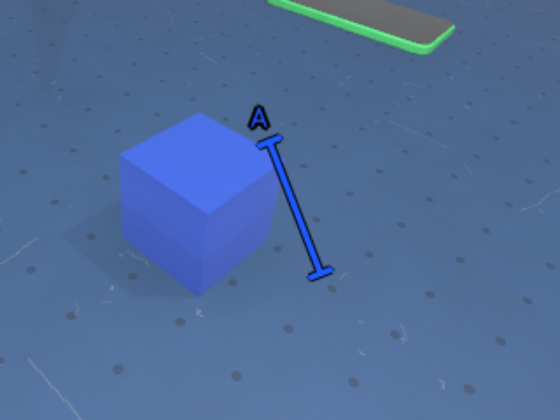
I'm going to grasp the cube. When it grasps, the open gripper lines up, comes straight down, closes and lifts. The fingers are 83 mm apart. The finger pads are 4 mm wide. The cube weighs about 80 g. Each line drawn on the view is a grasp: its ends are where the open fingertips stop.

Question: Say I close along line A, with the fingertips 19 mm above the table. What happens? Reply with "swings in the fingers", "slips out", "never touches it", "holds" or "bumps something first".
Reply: never touches it
